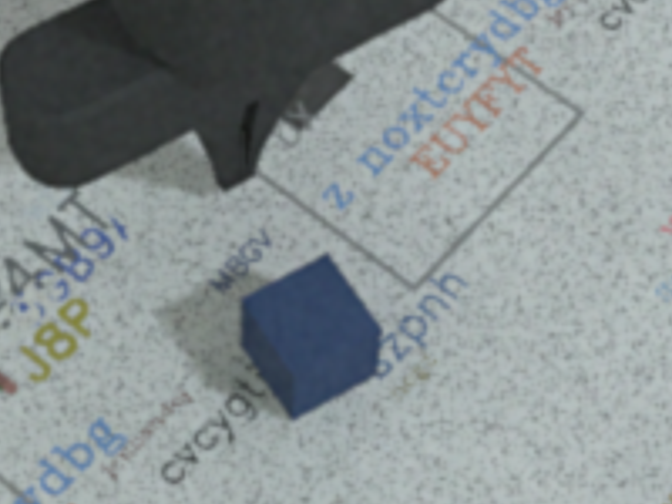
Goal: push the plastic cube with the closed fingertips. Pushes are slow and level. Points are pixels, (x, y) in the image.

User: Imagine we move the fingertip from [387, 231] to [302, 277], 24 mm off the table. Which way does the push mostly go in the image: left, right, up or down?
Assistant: left

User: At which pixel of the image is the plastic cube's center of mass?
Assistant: [309, 337]

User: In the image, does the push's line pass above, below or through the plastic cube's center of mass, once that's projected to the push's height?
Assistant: Above it

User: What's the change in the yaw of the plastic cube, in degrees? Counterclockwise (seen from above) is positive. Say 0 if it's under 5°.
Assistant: 29
